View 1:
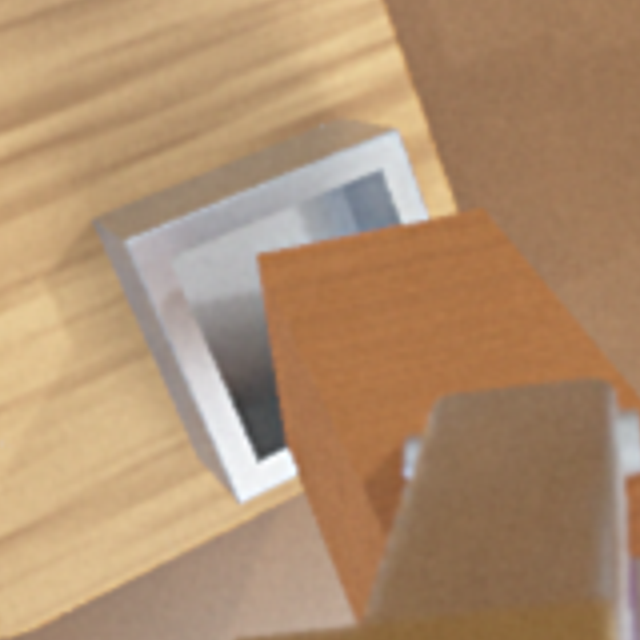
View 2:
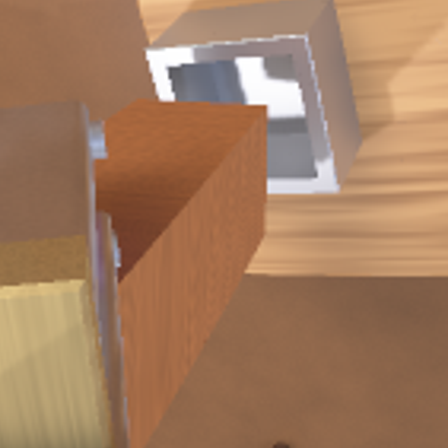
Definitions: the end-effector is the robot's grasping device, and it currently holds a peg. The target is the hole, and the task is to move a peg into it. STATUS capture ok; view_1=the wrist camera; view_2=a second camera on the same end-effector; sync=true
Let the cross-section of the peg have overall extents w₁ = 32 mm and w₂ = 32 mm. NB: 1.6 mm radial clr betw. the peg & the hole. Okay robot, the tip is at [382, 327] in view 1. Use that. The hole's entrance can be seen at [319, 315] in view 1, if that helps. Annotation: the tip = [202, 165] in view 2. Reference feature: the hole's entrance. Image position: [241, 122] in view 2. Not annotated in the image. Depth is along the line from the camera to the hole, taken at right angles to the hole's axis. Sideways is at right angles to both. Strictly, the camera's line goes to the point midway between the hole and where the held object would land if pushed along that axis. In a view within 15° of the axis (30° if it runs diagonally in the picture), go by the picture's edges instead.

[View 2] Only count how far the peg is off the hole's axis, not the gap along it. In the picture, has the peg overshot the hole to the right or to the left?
It has overshot to the left.
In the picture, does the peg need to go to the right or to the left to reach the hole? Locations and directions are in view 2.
It needs to go to the right.
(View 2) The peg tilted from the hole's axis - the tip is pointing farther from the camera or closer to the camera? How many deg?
16° farther
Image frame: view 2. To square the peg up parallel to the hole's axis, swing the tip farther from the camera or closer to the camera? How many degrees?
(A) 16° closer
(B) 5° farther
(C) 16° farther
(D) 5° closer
A
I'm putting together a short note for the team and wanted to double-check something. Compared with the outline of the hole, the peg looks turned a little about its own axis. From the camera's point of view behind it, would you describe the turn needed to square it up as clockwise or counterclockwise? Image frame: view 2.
Counterclockwise
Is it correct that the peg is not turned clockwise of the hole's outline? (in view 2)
No
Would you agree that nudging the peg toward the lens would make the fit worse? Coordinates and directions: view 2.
No
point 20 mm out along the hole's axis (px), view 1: [363, 340]
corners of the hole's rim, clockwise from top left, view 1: [169, 258], [382, 168], [454, 366], [257, 464]
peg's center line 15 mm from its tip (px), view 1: [411, 377]
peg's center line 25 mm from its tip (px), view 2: [173, 198]
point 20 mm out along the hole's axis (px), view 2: [214, 160]
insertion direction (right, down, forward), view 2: [0.48, -0.40, 0.78]
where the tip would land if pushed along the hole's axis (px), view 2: [231, 125]
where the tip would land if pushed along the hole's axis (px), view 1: [335, 302]
